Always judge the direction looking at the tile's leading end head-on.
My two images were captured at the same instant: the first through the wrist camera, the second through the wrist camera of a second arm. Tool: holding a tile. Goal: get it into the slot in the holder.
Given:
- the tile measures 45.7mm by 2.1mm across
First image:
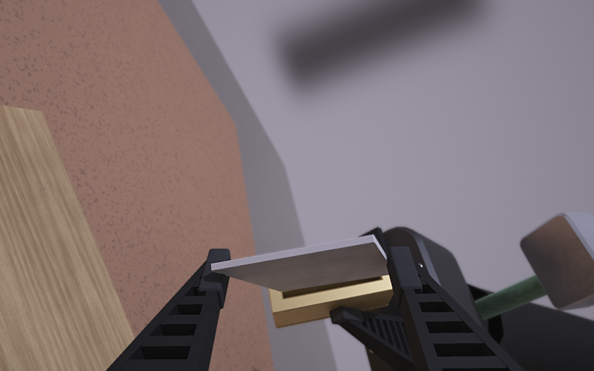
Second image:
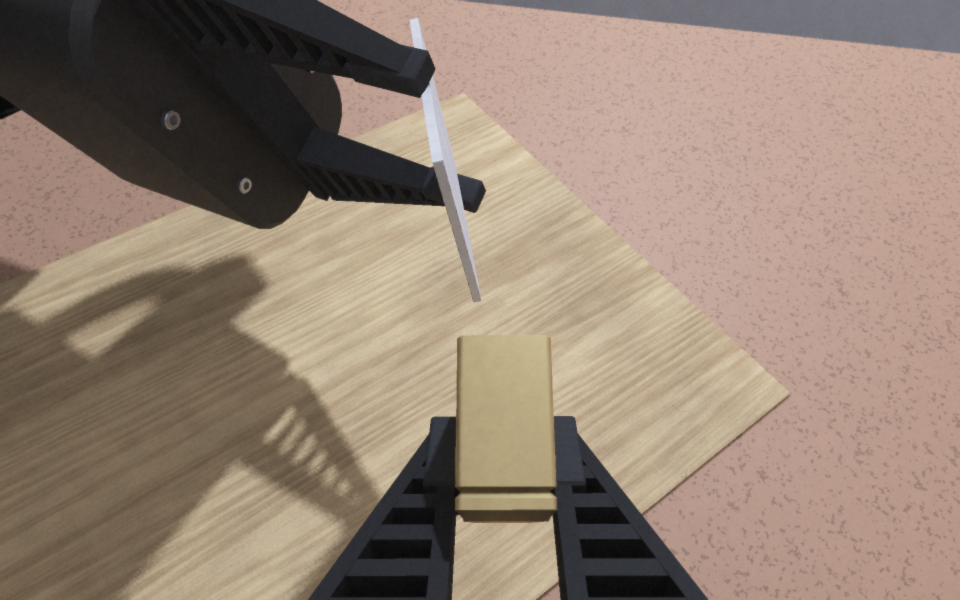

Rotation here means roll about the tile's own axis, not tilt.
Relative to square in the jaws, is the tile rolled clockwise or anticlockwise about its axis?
Clockwise

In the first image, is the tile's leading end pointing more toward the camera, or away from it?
Away
